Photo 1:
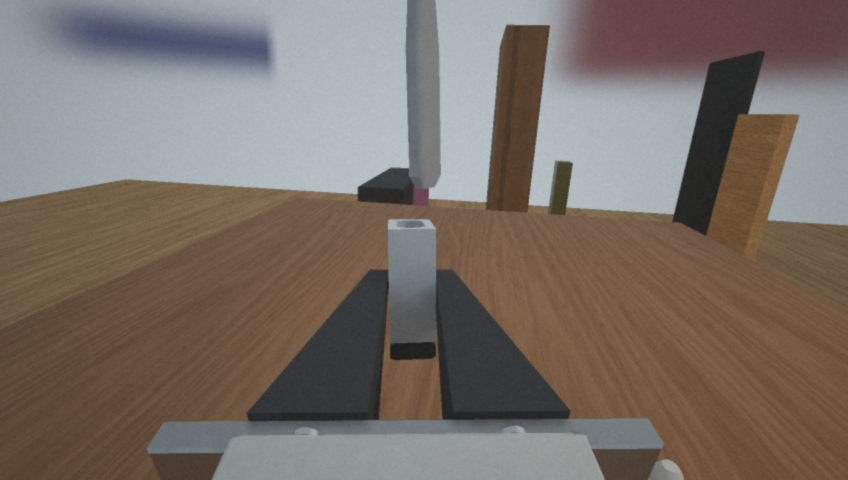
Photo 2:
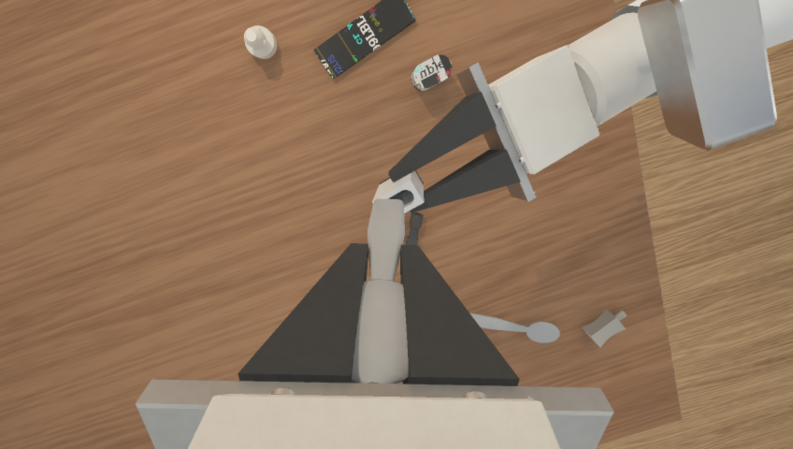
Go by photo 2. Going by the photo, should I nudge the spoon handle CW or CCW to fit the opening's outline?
Nudge it 34° CCW.
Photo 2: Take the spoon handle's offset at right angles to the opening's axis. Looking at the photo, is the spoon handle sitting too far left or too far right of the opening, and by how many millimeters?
Too far left, 4.8 mm
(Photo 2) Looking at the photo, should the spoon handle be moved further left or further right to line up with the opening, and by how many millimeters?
Further right, 4.8 mm
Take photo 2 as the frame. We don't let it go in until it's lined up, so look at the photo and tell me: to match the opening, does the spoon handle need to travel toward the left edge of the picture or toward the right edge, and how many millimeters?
Toward the right edge, 4.8 mm
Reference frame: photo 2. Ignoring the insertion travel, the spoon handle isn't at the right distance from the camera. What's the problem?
It's too close to the camera.
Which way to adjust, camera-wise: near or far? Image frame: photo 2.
Far.
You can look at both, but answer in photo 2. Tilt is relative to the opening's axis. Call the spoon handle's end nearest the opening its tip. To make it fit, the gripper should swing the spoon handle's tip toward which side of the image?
Right
